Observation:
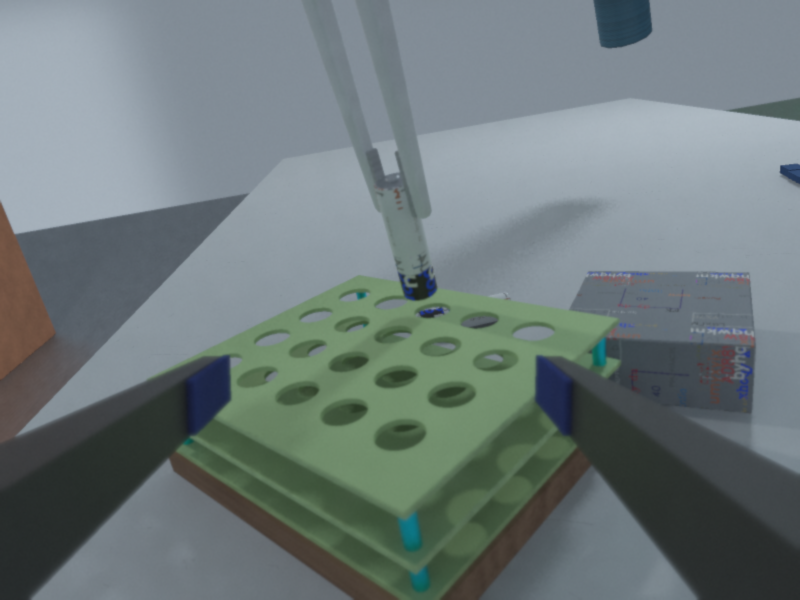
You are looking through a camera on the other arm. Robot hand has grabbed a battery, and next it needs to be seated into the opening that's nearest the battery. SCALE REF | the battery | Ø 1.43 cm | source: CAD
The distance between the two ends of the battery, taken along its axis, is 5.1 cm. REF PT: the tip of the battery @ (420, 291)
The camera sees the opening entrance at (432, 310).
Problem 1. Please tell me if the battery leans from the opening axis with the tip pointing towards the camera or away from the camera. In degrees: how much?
away, 13°

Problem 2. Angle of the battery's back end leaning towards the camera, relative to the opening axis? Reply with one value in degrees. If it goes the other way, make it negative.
13

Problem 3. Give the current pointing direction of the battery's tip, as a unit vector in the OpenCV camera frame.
[0.22, 0.80, 0.56]

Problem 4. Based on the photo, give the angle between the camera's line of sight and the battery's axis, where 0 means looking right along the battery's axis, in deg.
56°

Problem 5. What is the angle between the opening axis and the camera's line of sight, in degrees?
67°

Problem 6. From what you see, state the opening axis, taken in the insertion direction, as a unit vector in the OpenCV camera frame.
[0.16, 0.92, 0.37]

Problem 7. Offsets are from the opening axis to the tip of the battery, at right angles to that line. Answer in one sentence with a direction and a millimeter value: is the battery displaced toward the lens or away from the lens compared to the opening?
It is displaced 3.0 mm away from the lens.

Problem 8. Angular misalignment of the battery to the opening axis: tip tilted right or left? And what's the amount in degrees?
right, 4°

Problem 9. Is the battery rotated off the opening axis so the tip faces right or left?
right

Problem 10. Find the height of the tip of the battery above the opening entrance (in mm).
8.0 mm
